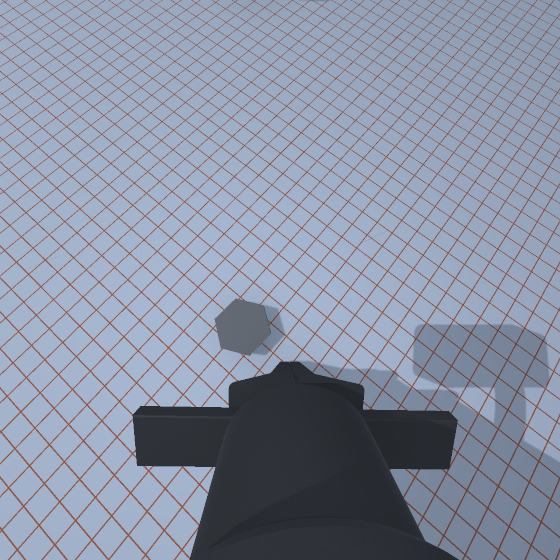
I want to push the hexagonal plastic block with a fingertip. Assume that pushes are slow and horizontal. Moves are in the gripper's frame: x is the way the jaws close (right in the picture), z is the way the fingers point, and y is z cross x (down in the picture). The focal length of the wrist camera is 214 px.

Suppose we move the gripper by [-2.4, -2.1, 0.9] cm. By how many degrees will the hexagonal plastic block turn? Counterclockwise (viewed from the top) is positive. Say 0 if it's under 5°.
0
